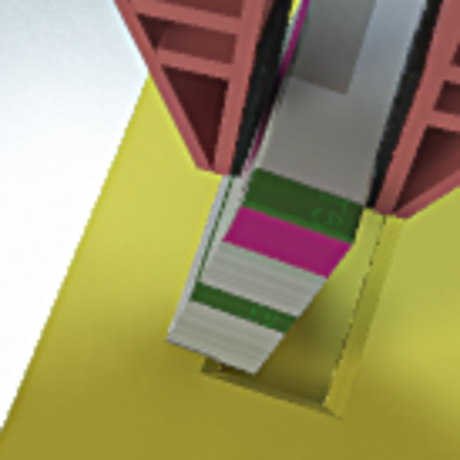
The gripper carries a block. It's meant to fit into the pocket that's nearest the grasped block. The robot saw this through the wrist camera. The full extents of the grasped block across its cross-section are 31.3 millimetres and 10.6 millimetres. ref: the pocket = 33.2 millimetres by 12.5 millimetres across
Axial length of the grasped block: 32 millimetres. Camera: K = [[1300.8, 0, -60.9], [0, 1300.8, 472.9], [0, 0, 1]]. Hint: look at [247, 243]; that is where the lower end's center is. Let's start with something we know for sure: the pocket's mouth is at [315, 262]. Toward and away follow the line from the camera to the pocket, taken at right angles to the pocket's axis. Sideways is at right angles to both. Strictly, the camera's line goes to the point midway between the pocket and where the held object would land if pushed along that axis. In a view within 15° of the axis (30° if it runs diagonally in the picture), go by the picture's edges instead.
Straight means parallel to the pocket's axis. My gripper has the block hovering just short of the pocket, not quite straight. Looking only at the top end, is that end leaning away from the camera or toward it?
Toward the camera.
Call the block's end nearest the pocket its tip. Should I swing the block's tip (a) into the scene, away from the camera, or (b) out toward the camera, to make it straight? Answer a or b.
b
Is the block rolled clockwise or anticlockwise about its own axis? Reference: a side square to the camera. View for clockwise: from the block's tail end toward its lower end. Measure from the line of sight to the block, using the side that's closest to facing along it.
Anticlockwise
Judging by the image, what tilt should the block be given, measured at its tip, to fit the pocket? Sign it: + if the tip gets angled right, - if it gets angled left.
7°
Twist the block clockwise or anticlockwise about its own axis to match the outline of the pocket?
Clockwise
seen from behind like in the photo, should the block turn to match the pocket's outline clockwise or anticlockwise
clockwise
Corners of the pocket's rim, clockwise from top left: [303, 137], [403, 166], [328, 398], [221, 364]
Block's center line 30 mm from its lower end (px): [335, 95]
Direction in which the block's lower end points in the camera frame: [-0.05, 0.30, 0.95]
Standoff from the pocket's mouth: 3.4 mm
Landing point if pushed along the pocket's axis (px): [242, 258]
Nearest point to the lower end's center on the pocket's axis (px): [321, 247]
